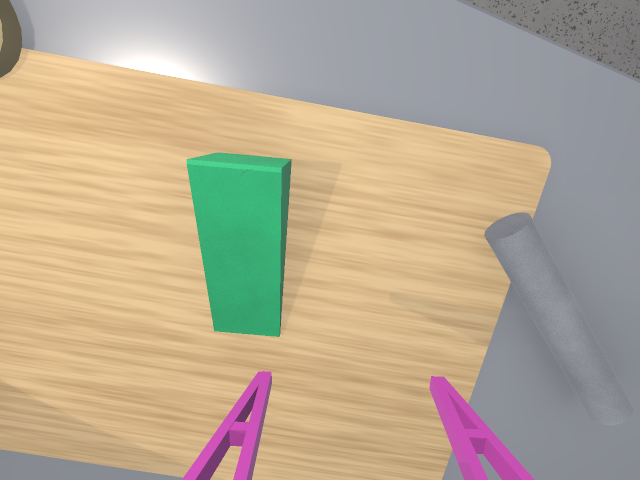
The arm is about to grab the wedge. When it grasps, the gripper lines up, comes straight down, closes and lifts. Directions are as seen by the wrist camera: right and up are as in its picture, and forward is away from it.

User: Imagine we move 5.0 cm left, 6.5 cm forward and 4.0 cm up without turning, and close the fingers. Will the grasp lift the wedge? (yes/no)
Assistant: yes

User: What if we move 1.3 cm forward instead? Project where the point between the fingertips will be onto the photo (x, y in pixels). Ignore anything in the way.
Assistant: [347, 367]

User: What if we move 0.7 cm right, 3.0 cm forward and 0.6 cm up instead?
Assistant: [361, 337]

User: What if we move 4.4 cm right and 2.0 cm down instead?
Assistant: [484, 441]

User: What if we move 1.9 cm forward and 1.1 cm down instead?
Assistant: [346, 389]

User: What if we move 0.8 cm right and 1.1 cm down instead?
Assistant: [374, 414]
